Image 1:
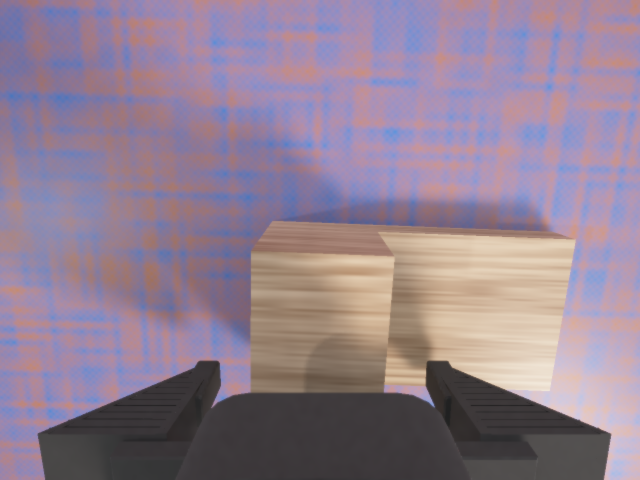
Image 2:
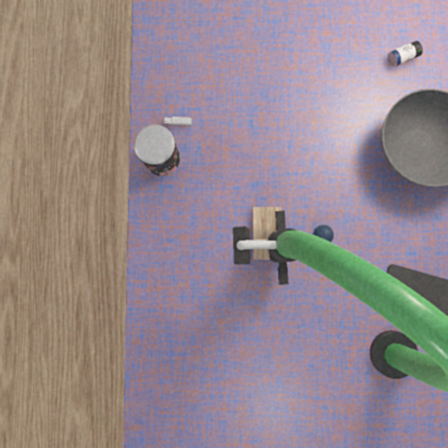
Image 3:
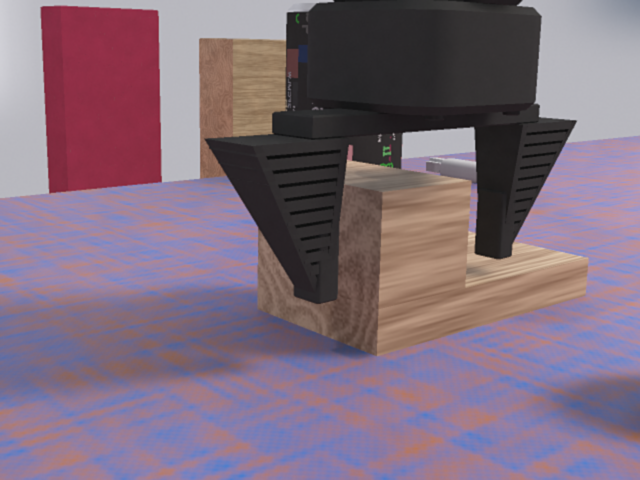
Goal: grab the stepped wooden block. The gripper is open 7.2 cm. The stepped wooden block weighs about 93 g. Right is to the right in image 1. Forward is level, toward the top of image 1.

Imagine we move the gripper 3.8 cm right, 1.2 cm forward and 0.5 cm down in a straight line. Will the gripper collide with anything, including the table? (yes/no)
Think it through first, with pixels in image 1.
Path of the gripper's tip: [323, 373] to [428, 334]
Height above the table: 1.9 cm to 1.4 cm
After 1.6 cm, a finger hits the stepped wooden block at [264, 368].
Answer: yes
